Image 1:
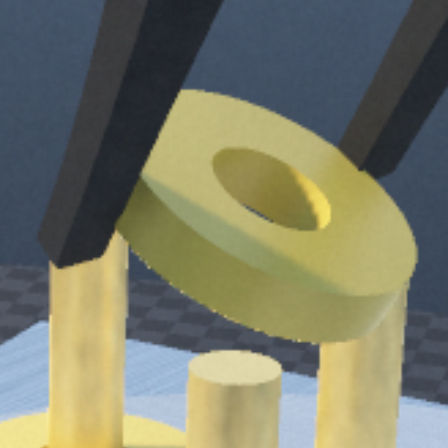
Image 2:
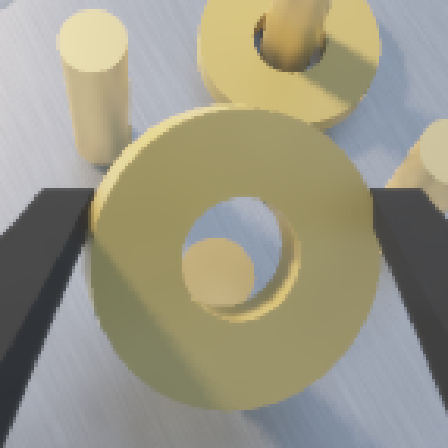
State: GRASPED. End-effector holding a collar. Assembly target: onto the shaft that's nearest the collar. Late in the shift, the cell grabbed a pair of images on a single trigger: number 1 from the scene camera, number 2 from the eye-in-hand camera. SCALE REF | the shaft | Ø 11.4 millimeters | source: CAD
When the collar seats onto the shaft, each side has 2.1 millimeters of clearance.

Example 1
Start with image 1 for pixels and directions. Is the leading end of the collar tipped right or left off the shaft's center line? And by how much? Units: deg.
left, 24°

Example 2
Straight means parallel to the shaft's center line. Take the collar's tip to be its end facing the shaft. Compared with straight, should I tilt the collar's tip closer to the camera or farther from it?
Closer to the camera.

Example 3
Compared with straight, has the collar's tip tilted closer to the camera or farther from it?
Farther from the camera.

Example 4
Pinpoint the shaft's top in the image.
(235, 367)

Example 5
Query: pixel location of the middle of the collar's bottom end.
(242, 237)

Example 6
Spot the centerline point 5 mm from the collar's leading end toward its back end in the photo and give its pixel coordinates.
(261, 205)

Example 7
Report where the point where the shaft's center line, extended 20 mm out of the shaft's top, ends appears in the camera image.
(242, 211)

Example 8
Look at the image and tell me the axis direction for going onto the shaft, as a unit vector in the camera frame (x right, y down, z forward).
[-0.01, 0.94, 0.34]

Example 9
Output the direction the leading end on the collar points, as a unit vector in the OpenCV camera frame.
[-0.39, 0.75, 0.54]

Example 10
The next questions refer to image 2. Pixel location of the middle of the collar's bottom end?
(225, 247)

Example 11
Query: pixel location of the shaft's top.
(216, 275)

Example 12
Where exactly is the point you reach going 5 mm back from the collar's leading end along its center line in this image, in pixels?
(236, 255)

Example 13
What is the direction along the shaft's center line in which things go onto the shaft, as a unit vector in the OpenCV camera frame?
[-0.08, 0.43, 0.90]

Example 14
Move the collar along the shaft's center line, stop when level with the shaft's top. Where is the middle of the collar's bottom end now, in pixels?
(217, 275)

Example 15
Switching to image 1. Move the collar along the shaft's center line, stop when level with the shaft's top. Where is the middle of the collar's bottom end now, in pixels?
(236, 367)
